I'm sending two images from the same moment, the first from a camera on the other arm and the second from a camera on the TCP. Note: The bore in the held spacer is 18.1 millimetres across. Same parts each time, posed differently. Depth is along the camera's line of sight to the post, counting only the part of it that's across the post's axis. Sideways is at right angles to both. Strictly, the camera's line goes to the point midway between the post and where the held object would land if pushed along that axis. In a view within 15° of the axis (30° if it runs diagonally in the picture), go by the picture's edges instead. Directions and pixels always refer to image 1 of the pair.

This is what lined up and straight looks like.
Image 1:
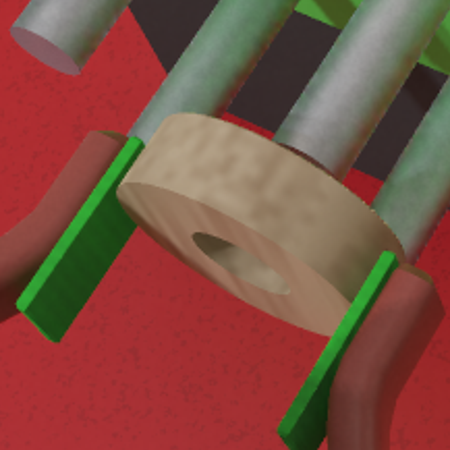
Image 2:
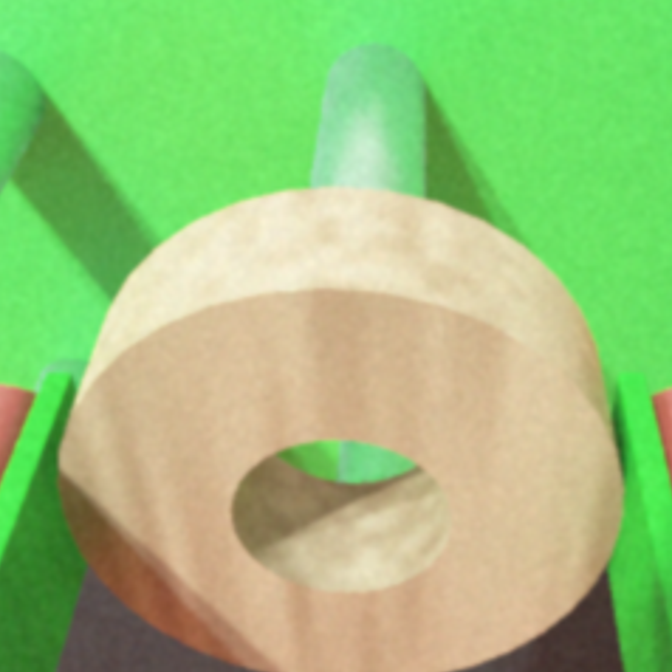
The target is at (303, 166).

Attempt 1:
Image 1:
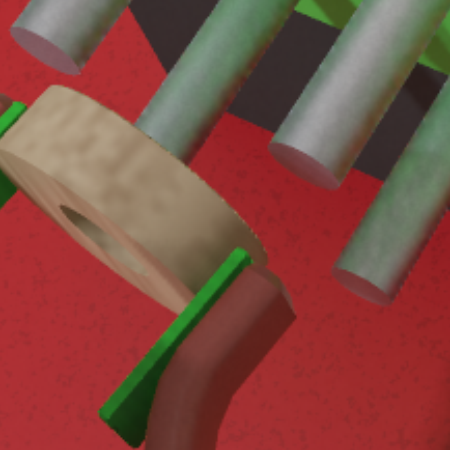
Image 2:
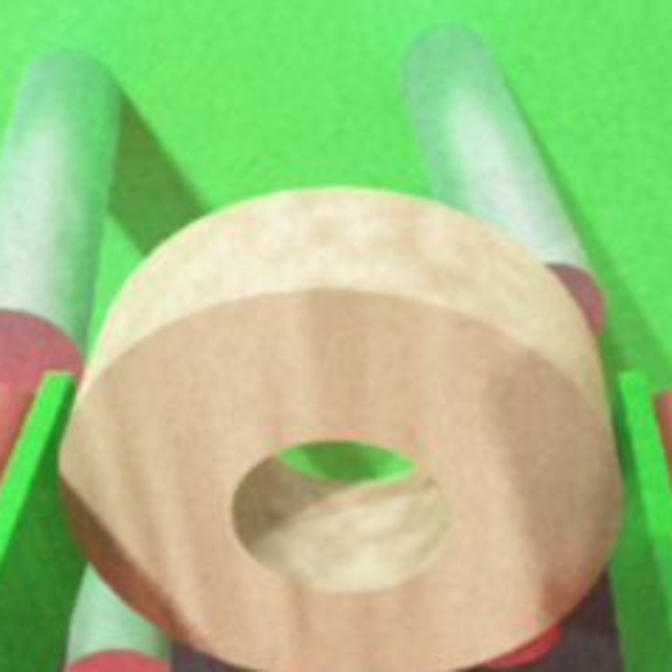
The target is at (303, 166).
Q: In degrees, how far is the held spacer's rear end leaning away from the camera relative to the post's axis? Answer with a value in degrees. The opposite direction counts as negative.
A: 4
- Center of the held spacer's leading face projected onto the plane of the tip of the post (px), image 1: (199, 118)

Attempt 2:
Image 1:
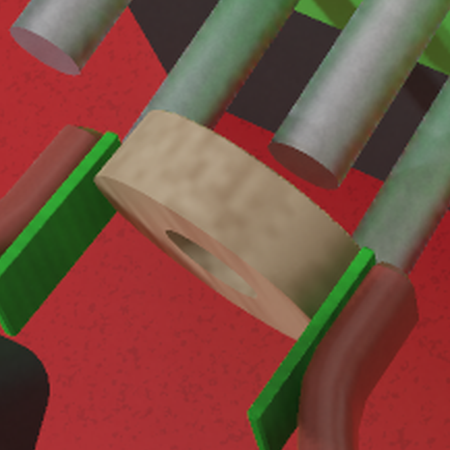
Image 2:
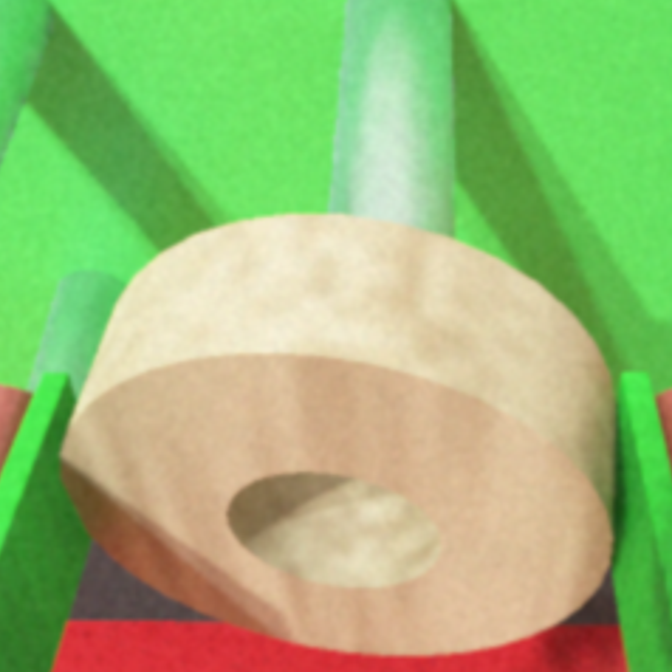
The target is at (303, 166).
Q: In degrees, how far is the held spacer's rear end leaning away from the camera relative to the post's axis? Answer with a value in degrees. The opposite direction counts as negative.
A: 5
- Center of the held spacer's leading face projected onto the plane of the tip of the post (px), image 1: (289, 157)

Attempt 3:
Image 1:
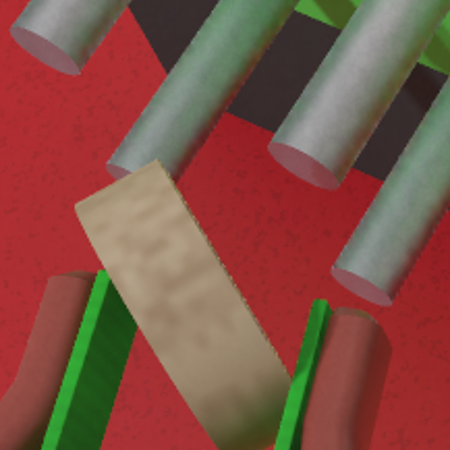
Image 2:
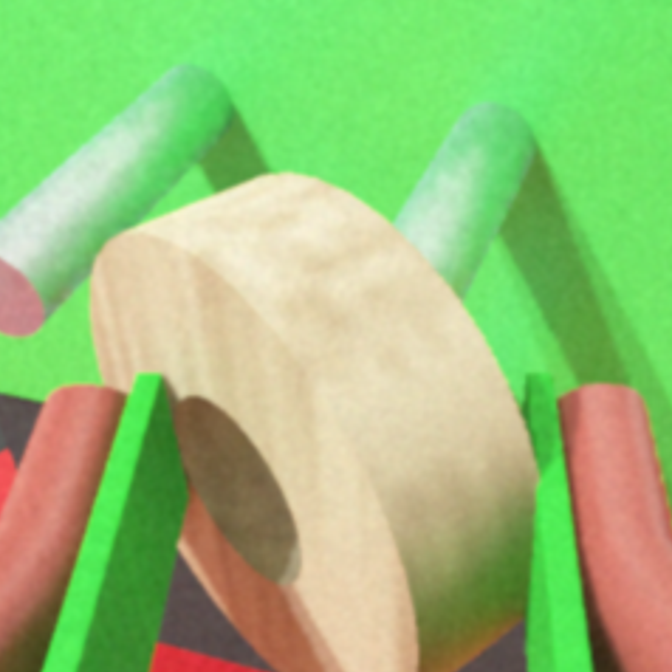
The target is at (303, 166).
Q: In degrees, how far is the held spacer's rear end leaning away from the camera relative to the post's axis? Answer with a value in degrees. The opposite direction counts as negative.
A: 13
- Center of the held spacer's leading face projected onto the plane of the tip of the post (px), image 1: (332, 141)

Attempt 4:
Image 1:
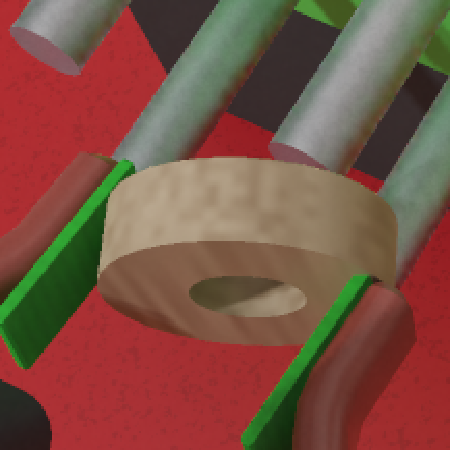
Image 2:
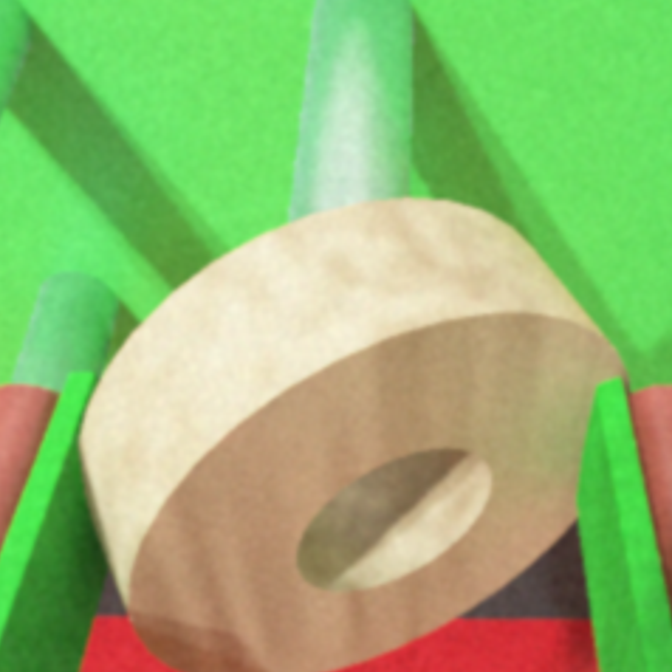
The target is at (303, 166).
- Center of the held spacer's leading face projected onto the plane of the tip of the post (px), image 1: (296, 153)
